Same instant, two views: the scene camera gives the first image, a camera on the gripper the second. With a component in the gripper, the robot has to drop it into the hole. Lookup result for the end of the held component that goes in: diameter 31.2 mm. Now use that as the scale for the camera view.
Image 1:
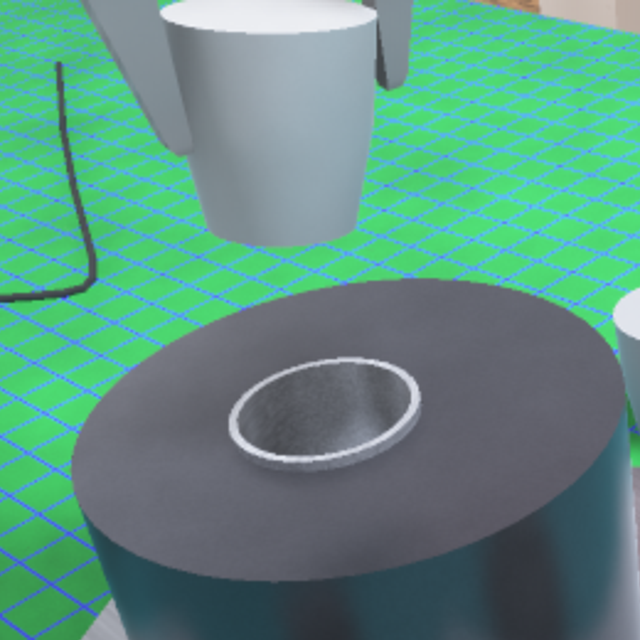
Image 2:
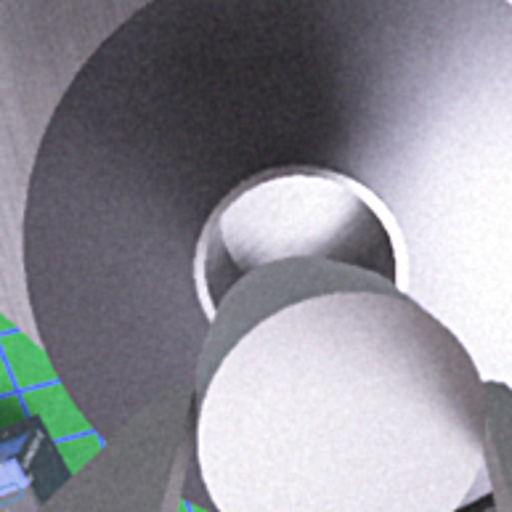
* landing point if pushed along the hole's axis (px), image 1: [323, 404]
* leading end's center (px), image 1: [282, 223]
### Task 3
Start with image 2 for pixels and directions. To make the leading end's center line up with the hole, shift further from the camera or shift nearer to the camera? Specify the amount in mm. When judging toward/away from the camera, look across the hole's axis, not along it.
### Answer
further, 1.1 mm
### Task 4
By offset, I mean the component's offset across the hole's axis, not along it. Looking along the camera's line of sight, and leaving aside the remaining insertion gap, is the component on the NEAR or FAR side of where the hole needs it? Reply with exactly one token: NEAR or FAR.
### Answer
NEAR
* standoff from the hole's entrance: 35.2 mm
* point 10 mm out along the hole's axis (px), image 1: [313, 359]
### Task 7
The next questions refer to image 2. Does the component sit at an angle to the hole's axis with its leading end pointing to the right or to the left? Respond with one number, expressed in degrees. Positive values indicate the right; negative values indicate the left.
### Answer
-10
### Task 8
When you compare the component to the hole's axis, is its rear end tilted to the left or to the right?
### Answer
right
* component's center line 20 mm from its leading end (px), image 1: [274, 100]
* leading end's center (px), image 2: [298, 343]
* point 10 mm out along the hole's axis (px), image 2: [300, 292]
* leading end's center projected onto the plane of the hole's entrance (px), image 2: [302, 266]
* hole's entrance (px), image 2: [301, 272]
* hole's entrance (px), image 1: [324, 407]
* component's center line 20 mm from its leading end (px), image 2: [324, 394]
